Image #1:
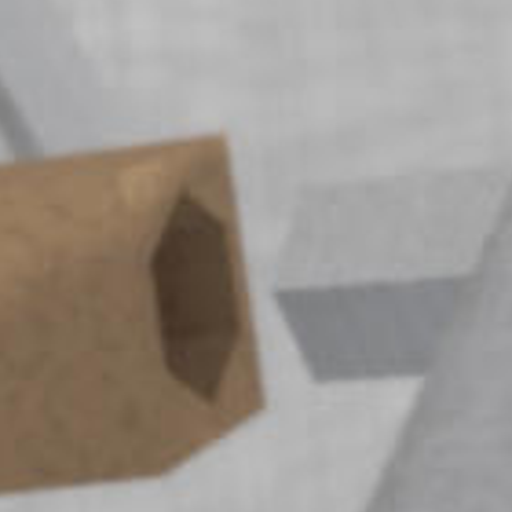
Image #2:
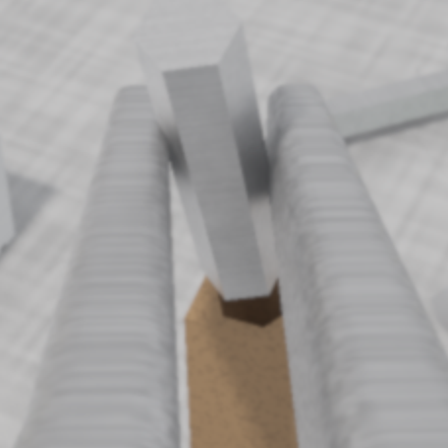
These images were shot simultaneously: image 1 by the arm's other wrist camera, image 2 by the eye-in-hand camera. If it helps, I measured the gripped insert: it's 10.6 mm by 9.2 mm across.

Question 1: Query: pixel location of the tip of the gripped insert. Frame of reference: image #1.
[341, 278]
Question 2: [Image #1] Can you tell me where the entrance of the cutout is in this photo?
[197, 296]
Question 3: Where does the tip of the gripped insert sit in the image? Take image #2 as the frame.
[244, 263]
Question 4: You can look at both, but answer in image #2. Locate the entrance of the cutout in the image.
[255, 295]
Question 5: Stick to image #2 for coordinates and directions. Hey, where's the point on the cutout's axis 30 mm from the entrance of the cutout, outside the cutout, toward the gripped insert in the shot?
[255, 118]
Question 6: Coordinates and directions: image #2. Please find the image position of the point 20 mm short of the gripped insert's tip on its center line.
[223, 180]
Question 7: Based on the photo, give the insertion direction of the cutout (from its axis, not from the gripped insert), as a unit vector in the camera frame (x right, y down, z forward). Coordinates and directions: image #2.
[0.02, 0.77, 0.64]
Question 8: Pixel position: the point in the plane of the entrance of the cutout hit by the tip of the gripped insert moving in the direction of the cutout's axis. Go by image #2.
[244, 311]
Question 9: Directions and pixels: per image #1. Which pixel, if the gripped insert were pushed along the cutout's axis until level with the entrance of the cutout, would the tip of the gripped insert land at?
[171, 299]
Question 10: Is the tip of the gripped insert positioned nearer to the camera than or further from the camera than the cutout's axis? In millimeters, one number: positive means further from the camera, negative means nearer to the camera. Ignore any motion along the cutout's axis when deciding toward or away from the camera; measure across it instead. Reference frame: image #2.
-2.7
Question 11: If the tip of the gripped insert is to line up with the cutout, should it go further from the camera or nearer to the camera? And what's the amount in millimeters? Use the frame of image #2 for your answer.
2.7 mm further
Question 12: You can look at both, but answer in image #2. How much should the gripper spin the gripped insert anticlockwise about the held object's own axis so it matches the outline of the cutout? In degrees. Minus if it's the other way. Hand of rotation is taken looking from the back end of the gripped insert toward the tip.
-23.3
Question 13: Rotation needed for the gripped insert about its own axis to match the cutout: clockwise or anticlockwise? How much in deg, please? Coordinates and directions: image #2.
23.3° clockwise
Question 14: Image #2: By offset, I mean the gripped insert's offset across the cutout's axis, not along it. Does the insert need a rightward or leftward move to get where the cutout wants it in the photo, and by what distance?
Rightward, 1.4 mm
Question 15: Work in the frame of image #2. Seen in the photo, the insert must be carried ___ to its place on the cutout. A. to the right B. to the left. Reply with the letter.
A
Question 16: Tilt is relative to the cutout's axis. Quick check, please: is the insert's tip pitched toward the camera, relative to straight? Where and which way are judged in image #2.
No
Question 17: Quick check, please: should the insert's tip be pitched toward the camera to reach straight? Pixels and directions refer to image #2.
Yes
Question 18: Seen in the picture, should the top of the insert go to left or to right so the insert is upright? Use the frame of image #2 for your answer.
right
